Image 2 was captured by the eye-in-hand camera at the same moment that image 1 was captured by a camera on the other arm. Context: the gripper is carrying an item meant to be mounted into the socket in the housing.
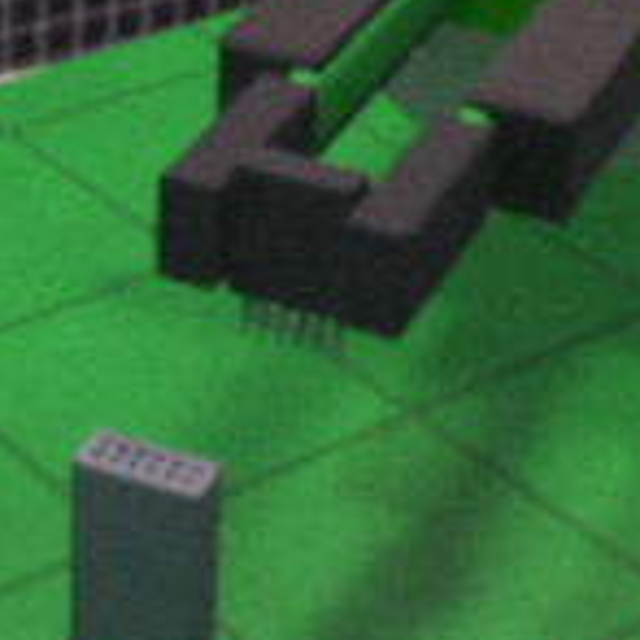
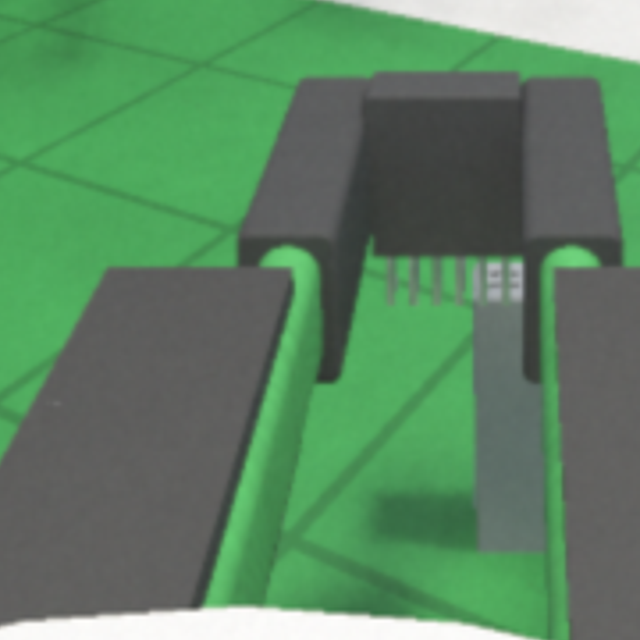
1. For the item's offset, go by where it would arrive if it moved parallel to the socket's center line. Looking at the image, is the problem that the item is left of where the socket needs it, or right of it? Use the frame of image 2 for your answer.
It's left of it.
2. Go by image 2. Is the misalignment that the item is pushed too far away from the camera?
No
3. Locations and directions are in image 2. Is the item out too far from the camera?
No
